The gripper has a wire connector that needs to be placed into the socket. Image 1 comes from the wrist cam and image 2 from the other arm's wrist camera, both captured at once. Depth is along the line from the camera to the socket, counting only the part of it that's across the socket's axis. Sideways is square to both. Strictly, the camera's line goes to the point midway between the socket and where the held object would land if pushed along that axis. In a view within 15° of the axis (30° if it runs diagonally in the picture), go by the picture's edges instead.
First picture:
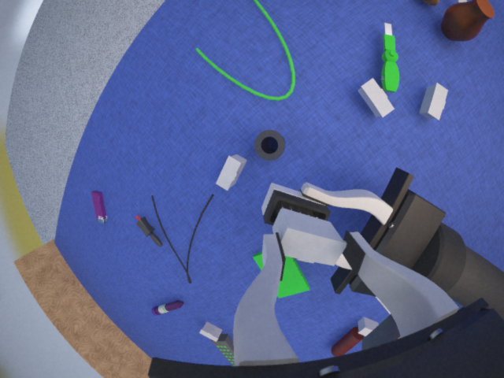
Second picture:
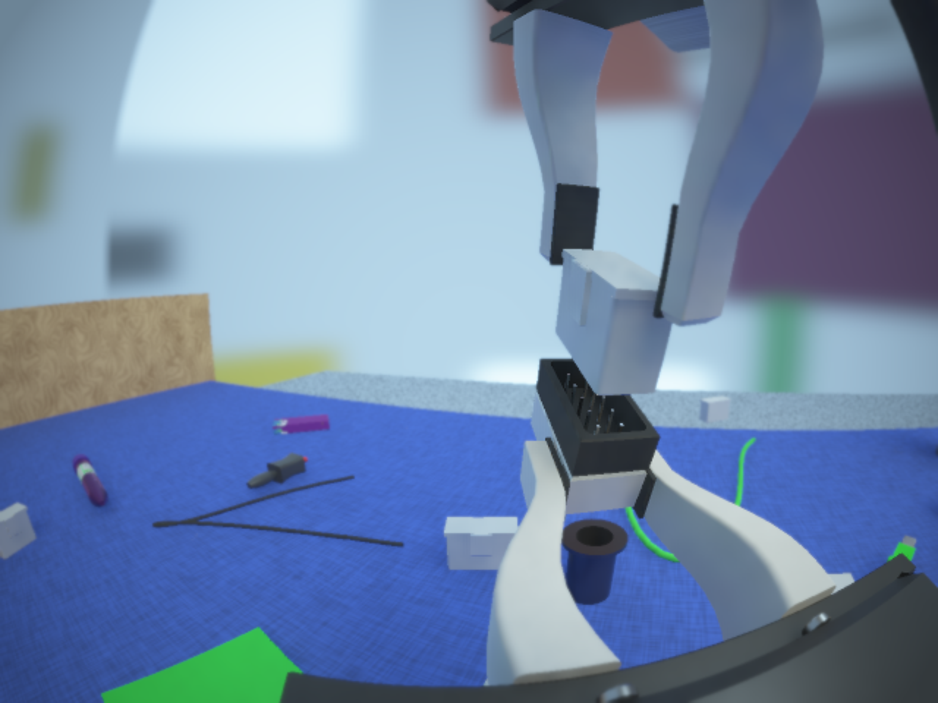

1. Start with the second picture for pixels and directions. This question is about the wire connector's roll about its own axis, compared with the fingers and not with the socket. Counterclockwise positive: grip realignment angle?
+17°
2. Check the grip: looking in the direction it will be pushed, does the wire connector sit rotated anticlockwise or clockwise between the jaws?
It sits rotated clockwise between the jaws.
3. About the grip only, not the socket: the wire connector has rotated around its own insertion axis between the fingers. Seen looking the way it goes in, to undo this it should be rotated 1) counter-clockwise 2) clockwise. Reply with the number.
1
